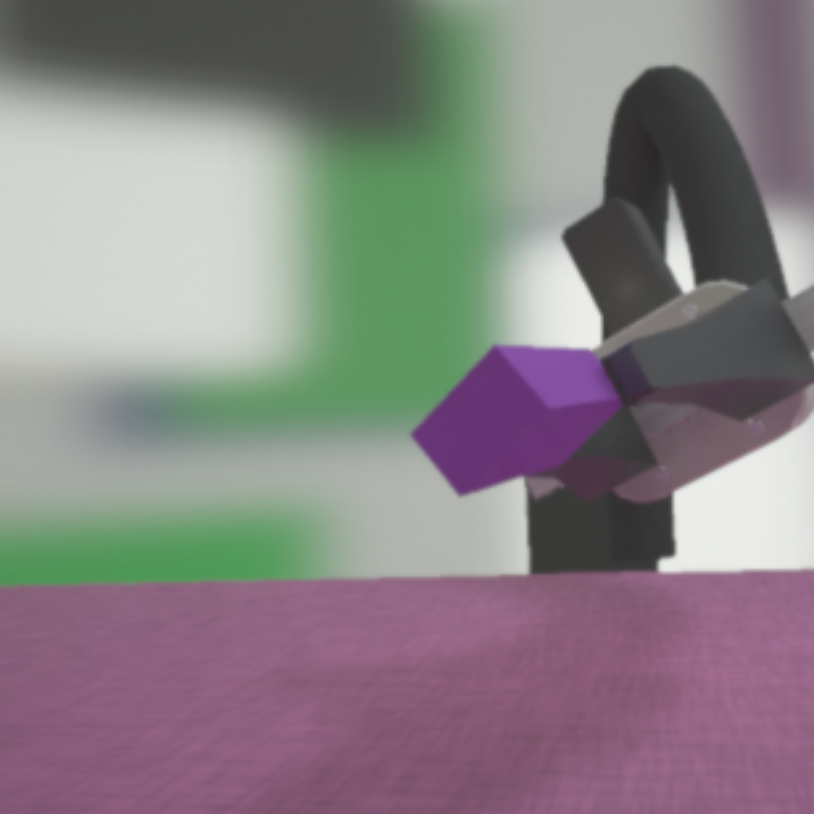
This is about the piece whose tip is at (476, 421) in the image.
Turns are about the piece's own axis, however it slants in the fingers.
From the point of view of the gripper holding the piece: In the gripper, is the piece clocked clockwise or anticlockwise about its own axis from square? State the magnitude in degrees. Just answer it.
clockwise, 14°

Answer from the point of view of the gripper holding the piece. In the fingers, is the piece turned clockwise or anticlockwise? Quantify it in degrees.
clockwise, 14°

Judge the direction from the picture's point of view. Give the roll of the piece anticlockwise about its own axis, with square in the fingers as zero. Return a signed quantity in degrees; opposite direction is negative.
14

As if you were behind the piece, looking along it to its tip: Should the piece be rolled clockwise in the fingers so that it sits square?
no
